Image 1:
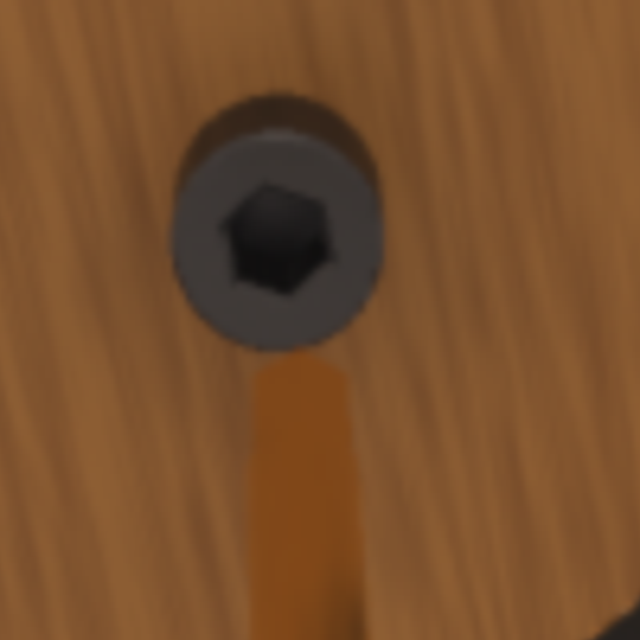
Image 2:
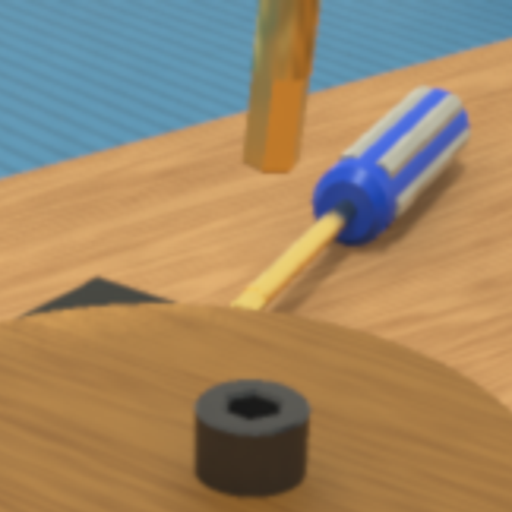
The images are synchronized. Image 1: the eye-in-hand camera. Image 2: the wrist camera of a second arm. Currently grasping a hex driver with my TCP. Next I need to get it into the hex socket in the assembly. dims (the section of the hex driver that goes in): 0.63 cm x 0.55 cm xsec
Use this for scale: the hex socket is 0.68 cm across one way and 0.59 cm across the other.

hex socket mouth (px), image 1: (277, 246)
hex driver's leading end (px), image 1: (300, 398)
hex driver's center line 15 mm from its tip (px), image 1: (304, 518)
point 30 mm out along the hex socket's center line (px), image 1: (274, 415)
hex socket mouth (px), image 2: (252, 404)
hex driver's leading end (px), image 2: (270, 163)
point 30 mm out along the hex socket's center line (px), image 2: (262, 146)
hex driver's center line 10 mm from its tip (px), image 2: (281, 69)
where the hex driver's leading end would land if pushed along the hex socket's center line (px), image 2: (260, 400)
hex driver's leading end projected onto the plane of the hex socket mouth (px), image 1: (300, 243)
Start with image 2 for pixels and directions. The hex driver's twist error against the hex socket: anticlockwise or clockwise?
The twist error is clockwise.
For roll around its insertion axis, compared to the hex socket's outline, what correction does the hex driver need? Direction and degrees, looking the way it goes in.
Counterclockwise 11°
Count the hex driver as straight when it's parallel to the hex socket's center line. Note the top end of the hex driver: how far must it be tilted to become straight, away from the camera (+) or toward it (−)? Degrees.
3°
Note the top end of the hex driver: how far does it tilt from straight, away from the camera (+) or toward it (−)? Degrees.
-3°
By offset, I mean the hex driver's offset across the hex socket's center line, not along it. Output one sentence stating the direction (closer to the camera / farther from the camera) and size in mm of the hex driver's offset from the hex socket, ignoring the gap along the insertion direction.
The hex driver is 1.2 mm farther from the camera.
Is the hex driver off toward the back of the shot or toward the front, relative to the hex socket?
Toward the back
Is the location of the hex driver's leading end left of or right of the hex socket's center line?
right
